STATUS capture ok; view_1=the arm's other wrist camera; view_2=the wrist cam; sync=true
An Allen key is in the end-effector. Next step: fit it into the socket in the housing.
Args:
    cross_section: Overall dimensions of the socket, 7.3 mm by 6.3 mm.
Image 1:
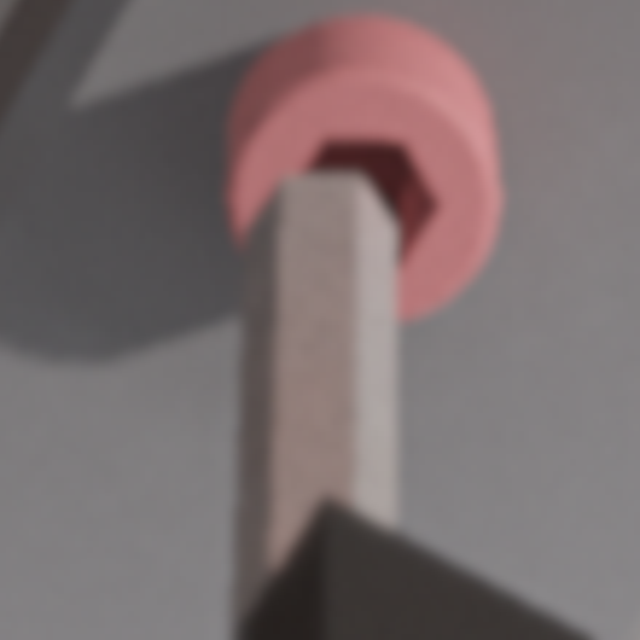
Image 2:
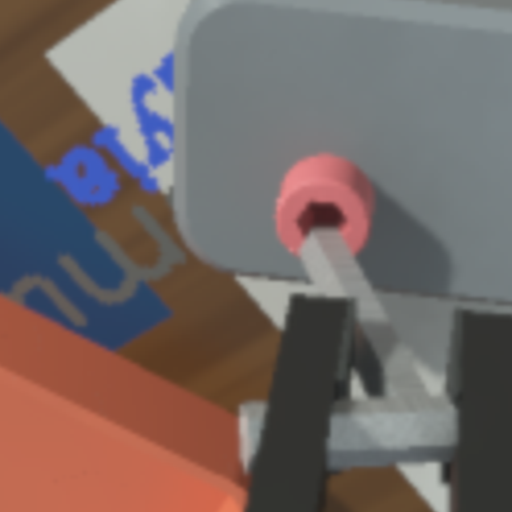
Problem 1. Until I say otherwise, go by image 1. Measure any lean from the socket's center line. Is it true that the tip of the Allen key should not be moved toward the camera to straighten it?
Yes

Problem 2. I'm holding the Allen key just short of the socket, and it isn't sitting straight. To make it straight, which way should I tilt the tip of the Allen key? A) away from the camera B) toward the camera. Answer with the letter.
A

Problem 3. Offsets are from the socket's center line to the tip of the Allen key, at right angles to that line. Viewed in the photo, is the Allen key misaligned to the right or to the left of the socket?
Left
